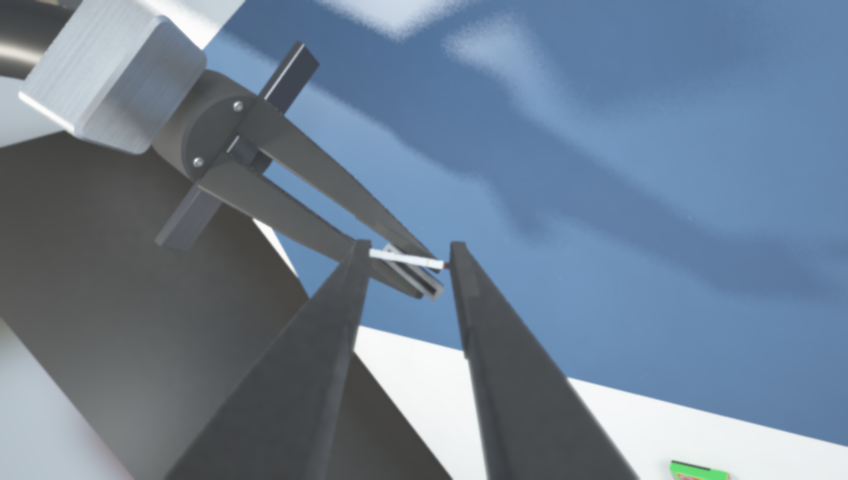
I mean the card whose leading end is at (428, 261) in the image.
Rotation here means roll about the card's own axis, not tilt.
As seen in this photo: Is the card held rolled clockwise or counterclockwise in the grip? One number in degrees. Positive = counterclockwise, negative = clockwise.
-9
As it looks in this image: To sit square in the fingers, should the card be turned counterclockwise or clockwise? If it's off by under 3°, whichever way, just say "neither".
Counterclockwise
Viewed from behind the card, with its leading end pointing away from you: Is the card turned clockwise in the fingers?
Yes
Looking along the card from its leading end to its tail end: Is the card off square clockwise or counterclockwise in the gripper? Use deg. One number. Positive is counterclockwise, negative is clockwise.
9
